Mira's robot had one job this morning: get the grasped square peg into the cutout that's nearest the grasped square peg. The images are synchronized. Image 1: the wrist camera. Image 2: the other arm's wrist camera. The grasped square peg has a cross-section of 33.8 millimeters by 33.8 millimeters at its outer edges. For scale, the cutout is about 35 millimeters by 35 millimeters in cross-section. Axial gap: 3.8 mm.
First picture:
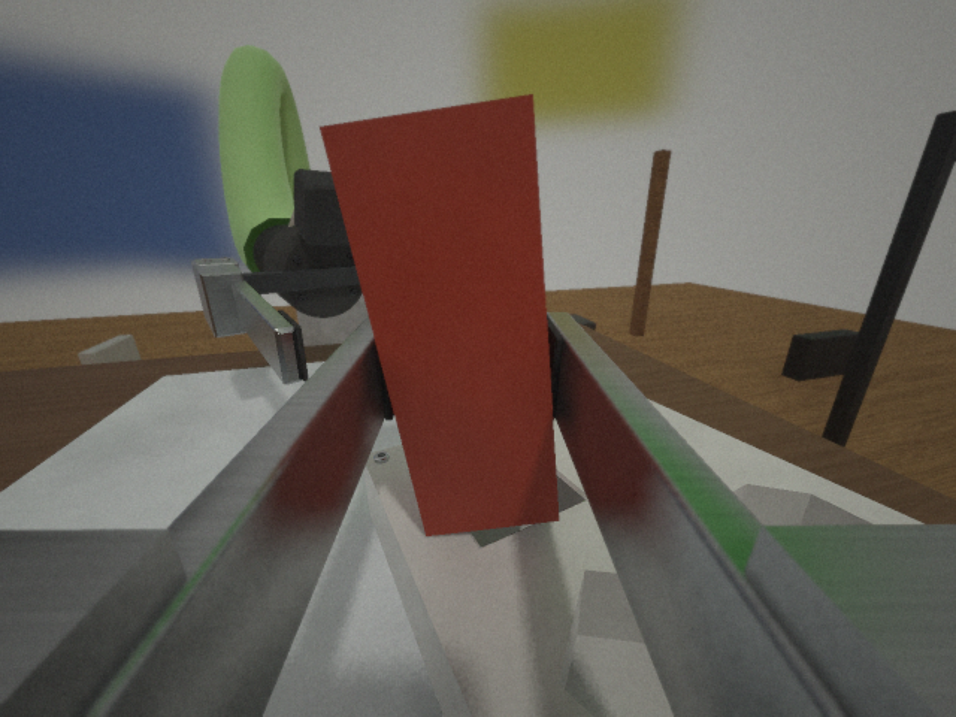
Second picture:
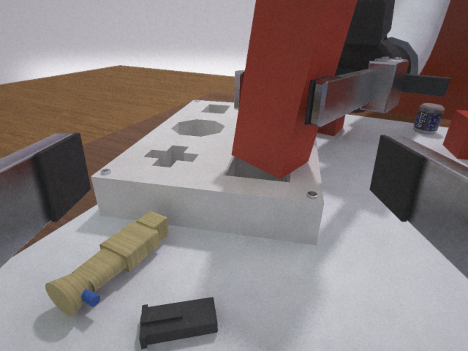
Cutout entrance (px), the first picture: [503, 482]
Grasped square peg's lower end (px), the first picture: [489, 481]
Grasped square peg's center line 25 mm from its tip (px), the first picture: [477, 408]
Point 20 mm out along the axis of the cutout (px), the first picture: [504, 425]
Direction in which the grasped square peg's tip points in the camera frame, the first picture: [0.13, 0.91, 0.40]
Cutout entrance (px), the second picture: [259, 164]
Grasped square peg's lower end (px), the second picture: [270, 158]
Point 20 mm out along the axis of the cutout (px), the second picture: [261, 132]
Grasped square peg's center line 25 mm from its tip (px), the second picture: [280, 118]
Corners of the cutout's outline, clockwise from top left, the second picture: [236, 150], [290, 155], [288, 181], [224, 174]
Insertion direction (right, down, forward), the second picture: [-0.02, 0.89, 0.46]
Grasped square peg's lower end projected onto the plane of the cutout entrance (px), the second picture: [270, 164]
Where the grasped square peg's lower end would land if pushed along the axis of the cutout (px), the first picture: [489, 492]

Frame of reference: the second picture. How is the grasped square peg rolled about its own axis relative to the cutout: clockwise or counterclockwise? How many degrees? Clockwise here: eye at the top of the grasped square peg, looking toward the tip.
Clockwise, 27°

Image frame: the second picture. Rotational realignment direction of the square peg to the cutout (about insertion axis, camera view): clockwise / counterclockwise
counterclockwise

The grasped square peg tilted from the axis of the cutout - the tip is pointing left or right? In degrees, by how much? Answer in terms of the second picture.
Left, 8°

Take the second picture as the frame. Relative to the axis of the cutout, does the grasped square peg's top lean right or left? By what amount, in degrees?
Right, 8°

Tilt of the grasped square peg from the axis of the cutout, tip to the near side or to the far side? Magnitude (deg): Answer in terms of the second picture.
Far side, 1°
